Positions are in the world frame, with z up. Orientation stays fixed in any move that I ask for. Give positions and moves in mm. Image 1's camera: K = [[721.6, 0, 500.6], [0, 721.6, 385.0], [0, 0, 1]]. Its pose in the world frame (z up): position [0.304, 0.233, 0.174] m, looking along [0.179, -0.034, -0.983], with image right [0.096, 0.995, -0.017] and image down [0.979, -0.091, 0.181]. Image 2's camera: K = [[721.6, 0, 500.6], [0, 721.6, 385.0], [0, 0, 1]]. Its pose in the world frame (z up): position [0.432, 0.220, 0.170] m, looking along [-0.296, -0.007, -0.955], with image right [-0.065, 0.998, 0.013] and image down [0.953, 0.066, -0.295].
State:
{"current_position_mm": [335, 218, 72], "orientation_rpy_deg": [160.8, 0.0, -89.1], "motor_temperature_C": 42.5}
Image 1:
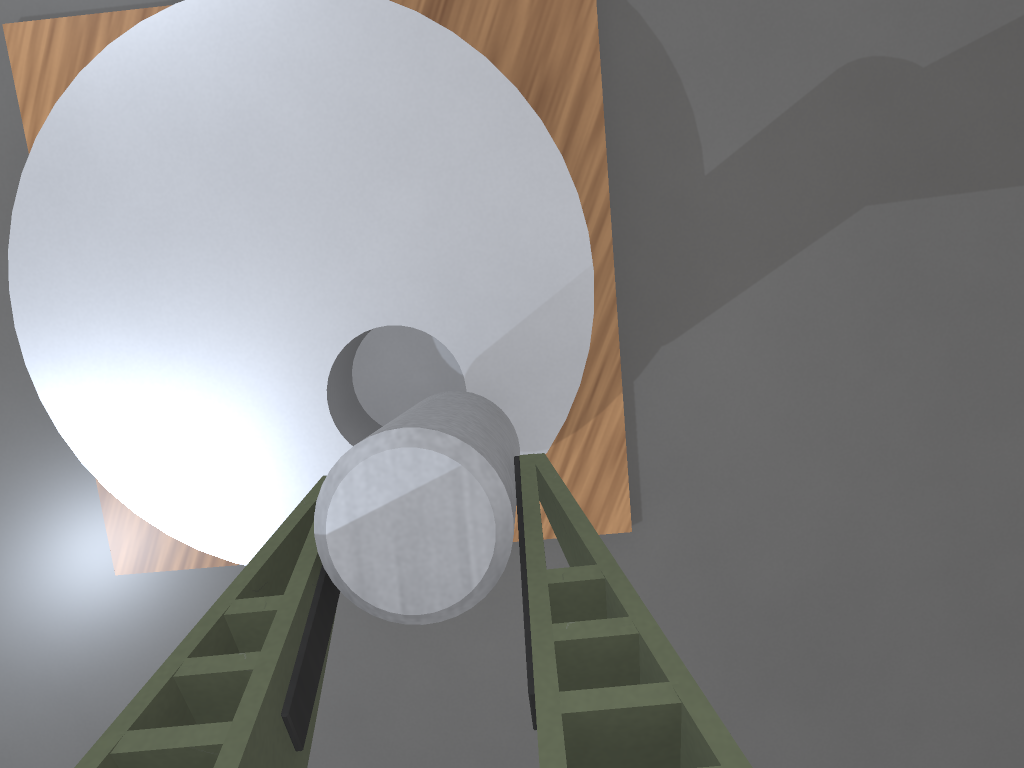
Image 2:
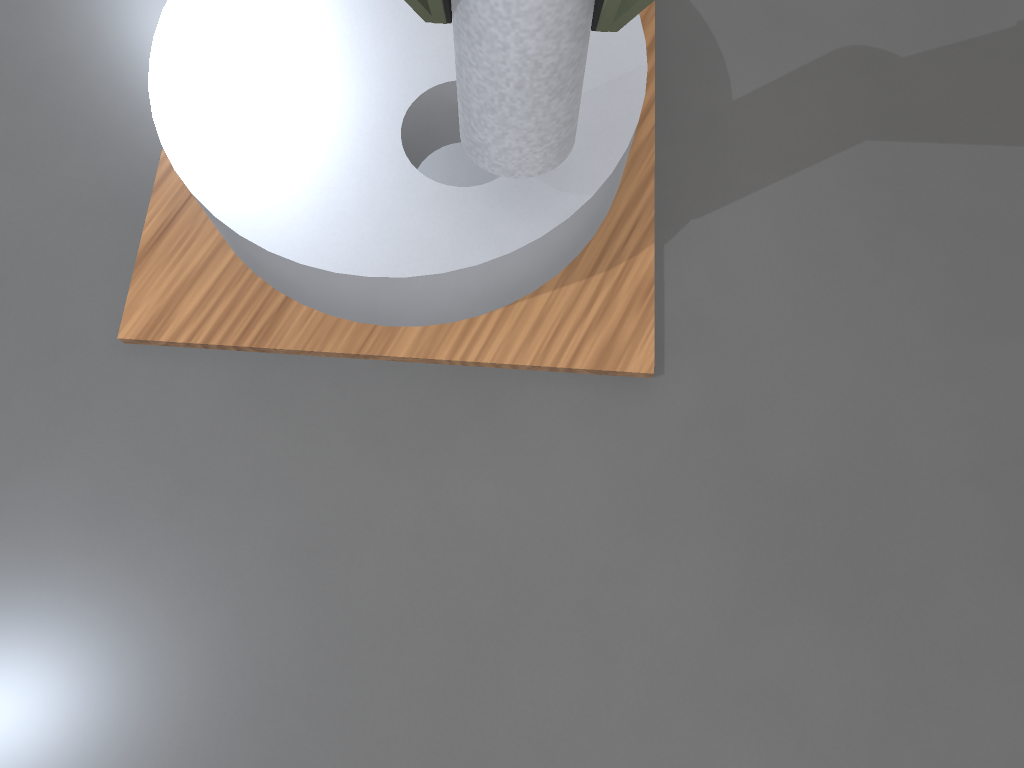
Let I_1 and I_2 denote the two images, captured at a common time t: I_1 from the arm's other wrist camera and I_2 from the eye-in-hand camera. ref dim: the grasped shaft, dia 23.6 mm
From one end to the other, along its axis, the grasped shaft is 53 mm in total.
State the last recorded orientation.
[160.8, 0.0, -89.1]

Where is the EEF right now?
[335, 218, 72]

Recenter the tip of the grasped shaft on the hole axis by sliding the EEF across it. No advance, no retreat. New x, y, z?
[325, 206, 72]
